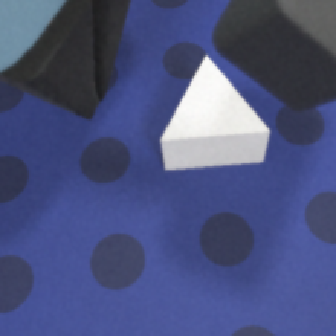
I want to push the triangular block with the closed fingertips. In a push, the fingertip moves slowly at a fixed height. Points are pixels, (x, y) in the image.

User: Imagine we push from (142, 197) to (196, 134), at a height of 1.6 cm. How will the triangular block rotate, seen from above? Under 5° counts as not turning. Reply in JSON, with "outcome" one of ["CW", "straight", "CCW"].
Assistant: {"outcome": "CW"}
